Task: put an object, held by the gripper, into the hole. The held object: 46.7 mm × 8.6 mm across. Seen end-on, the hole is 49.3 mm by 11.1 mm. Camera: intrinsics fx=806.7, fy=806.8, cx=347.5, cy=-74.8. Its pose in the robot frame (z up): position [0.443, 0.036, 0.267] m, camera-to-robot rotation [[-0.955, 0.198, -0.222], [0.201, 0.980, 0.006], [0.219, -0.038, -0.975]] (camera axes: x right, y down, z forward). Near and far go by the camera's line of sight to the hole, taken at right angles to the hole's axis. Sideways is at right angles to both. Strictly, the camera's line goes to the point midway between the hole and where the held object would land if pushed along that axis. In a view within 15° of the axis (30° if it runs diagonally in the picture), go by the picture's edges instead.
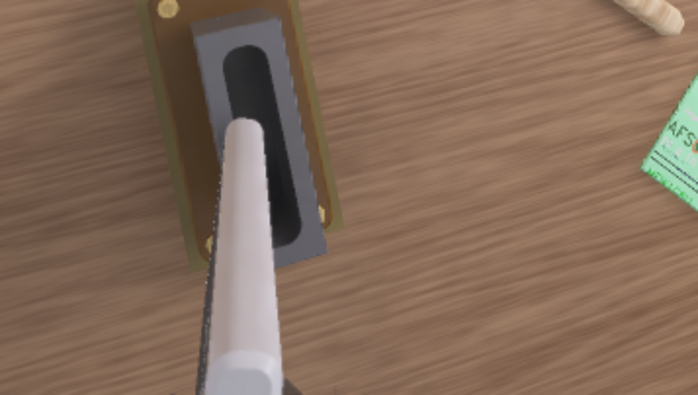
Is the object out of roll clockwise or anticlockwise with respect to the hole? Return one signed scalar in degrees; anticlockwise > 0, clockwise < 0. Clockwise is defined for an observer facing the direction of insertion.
-19
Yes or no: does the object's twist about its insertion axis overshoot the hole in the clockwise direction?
Yes
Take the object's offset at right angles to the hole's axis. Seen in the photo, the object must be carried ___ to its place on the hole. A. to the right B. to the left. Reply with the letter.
A
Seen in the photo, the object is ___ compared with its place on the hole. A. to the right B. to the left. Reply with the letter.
B
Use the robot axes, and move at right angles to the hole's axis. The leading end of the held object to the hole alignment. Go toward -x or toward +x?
-x
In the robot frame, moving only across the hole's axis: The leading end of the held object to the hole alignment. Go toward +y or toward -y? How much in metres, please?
0.013 m -y
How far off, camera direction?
12 mm too far from the camera.
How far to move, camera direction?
12 mm toward the camera.
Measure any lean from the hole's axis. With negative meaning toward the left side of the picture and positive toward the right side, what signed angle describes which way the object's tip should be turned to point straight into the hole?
-6°
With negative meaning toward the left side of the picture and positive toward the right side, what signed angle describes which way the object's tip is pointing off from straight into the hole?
+6°
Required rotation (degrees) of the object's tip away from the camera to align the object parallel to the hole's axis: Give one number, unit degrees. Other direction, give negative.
2
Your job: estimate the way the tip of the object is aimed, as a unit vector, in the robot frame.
[-0.10, -0.05, -0.99]
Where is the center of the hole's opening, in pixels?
x=262, y=146
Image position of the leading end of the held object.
x=233, y=215
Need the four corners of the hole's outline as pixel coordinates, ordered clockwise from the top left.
x=219, y=51, x=264, y=41, x=305, y=239, x=260, y=252
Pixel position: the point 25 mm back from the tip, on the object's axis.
x=232, y=262
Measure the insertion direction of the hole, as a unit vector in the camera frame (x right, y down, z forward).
[-0.22, 0.04, 0.98]
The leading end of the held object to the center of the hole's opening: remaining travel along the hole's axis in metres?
Unclear from nearly end-on: roughly 0.000 to 0.010 m. A look from the side would settle it.
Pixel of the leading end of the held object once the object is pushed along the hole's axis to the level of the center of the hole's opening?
x=232, y=212
